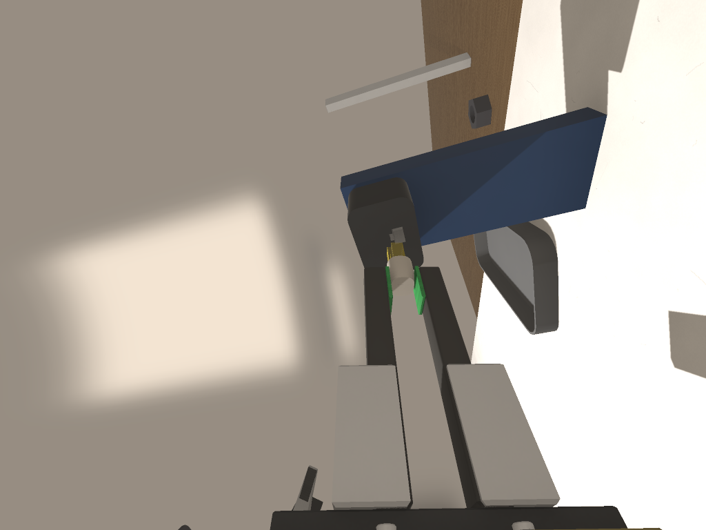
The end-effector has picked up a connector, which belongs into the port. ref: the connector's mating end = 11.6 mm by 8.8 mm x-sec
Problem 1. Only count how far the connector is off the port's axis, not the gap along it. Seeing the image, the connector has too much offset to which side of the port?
The left
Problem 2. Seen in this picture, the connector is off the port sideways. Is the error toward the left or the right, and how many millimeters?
Toward the left, 3.2 mm
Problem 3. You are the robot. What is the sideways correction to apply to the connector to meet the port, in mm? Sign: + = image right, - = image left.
+3.2 mm
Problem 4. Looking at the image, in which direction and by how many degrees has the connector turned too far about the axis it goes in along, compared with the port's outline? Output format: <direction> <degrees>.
clockwise 16
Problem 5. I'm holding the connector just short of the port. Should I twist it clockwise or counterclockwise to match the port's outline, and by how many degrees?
Counterclockwise, 16 degrees.
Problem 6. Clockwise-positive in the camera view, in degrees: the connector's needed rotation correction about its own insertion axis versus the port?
-16°
